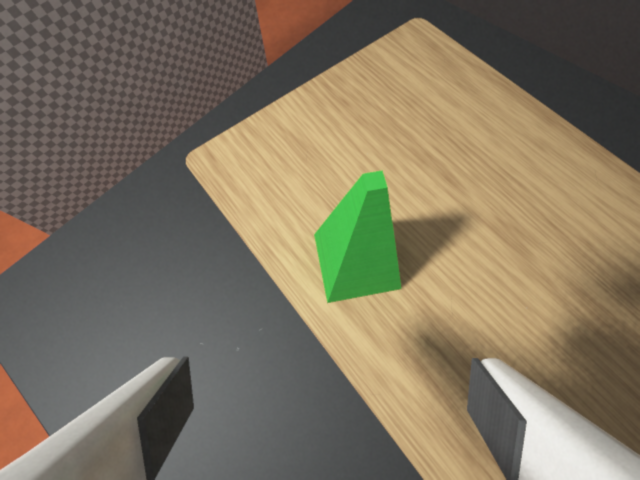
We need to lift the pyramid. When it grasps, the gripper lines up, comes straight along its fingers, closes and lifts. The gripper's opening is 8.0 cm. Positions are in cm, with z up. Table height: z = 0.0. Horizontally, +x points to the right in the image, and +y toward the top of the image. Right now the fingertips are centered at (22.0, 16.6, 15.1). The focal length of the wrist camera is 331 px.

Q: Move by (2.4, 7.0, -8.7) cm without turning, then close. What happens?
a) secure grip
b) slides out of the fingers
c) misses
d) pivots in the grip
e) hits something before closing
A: a
